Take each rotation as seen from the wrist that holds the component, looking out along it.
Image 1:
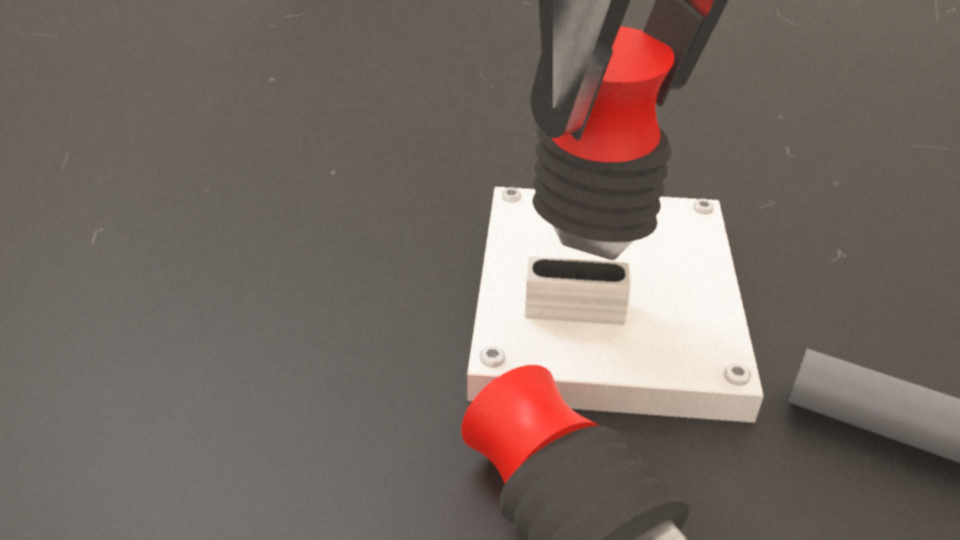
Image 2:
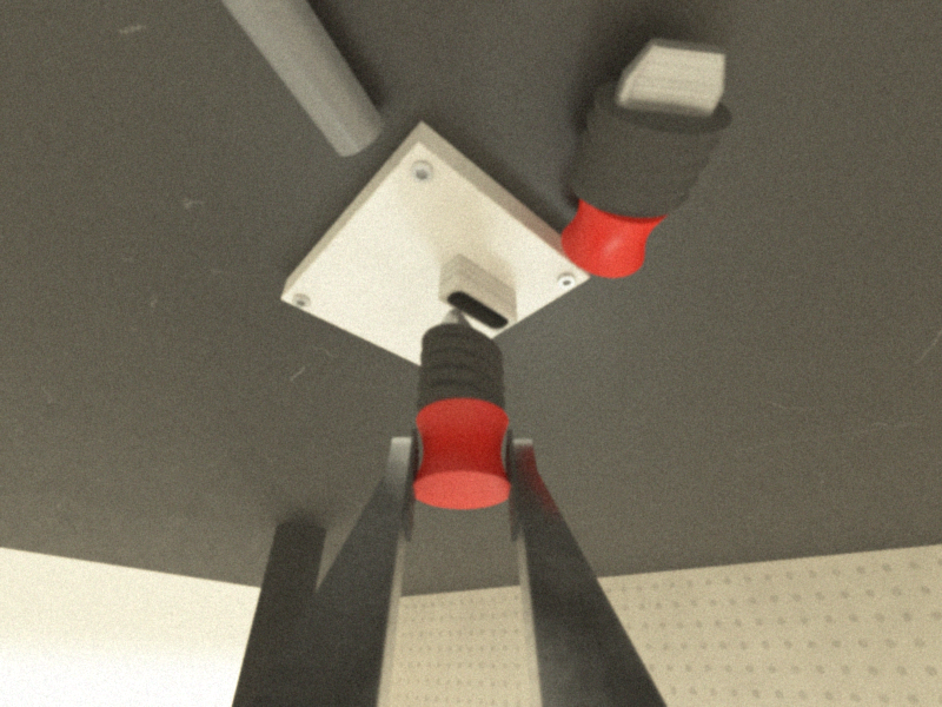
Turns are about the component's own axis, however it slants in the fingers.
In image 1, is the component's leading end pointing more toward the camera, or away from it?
Away
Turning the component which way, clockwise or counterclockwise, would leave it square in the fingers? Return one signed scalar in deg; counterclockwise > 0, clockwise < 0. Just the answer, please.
-29
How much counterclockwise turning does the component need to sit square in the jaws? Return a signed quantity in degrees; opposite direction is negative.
-29
